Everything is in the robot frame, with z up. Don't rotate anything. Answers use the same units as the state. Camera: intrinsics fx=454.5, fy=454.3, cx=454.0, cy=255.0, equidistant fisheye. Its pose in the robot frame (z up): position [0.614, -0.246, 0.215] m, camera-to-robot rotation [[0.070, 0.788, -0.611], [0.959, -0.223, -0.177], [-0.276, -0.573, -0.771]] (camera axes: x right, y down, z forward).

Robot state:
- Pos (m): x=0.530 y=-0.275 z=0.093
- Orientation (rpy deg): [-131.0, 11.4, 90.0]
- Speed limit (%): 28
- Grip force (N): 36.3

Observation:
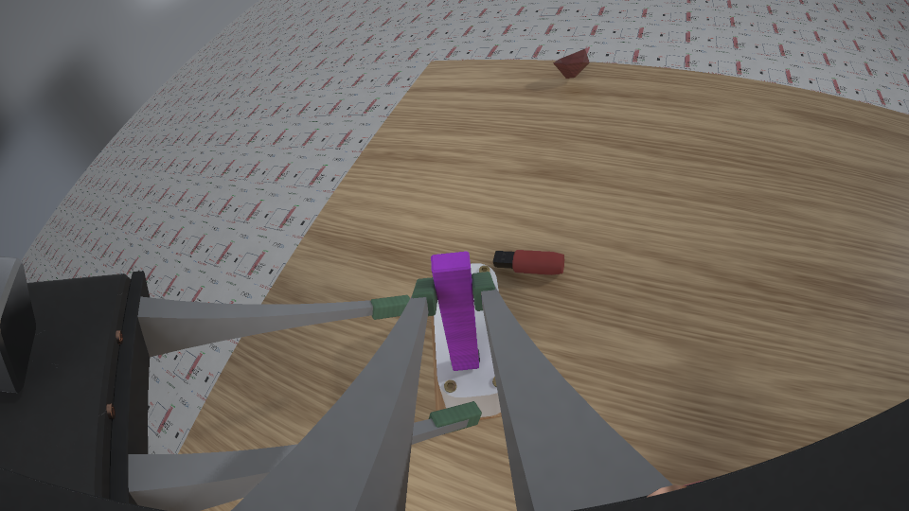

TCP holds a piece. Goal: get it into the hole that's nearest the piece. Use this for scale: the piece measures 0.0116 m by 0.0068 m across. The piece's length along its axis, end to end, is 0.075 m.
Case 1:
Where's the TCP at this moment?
x=0.530 y=-0.275 z=0.093
